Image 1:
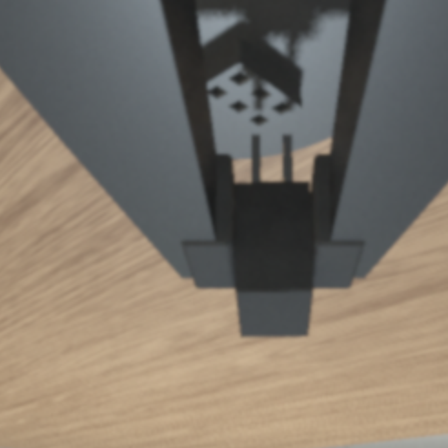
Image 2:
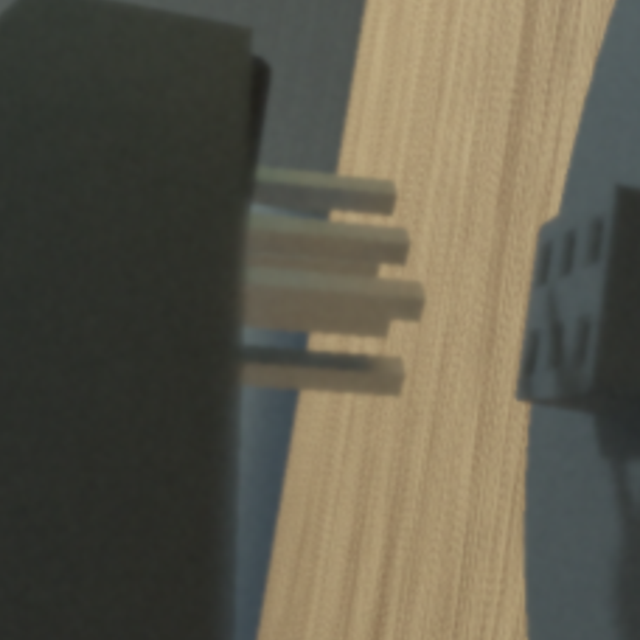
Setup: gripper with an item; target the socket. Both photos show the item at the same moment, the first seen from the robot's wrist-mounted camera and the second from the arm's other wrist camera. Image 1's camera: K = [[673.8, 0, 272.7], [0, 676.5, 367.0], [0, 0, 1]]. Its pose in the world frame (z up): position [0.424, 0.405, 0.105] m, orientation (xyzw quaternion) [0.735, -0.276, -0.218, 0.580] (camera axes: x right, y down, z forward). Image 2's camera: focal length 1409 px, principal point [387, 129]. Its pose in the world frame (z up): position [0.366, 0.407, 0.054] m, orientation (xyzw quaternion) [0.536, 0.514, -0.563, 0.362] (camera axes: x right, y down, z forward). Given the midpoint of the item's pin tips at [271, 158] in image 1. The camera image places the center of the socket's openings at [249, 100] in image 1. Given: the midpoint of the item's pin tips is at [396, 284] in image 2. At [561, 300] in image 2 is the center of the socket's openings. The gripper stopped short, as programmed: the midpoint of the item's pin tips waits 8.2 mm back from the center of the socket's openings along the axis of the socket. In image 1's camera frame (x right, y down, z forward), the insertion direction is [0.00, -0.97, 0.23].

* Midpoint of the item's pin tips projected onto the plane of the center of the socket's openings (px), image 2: [536, 309]

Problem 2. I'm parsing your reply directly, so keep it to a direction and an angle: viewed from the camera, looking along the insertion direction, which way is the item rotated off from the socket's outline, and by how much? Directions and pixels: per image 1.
clockwise 41°

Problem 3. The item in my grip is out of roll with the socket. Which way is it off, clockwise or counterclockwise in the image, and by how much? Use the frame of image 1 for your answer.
Clockwise, by 41°.

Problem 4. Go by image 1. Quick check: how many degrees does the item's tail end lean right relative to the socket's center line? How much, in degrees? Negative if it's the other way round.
1
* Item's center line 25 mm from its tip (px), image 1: [274, 290]

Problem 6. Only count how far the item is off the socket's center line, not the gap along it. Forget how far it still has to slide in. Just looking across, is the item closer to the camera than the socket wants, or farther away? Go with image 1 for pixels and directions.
farther away

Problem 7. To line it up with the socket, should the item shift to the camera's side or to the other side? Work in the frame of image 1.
the camera's side
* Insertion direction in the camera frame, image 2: [0.98, 0.19, 0.10]
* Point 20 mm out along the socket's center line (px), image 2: [192, 231]
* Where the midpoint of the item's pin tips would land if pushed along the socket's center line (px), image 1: [271, 115]
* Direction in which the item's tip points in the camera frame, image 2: [0.97, 0.11, 0.22]
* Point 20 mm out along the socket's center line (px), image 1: [248, 211]

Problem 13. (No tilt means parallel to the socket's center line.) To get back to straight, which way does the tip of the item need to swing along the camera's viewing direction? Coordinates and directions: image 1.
Toward the camera

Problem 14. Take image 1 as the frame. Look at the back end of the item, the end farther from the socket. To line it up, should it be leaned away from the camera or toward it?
Away

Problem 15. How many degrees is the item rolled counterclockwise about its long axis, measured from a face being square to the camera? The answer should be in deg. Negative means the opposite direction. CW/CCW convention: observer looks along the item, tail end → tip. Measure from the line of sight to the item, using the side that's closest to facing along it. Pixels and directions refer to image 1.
0
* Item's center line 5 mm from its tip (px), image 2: [310, 276]
